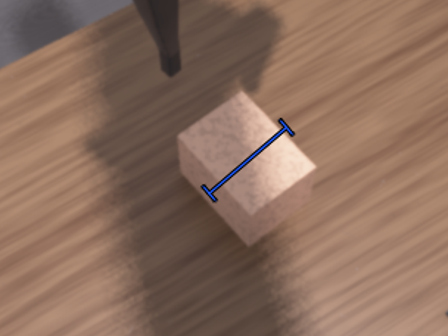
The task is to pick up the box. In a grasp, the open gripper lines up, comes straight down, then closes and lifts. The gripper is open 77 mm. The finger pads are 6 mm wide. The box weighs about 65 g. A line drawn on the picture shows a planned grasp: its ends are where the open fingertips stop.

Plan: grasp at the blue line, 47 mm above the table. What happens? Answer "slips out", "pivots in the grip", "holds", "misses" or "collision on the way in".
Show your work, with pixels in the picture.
Open fingertips: (209, 193) and (286, 127)
Way in: clear.
The fingers overlap it by 6 mm from their tips.
Width at the pads: 59 mm
Once gripped, the pads press on it about 5° from head-on.
Weight: about 65 g
Center of mass: (245, 169), 4 mm horizontally from the middle of where it's gripped
The pads can hold that.
Answer: holds
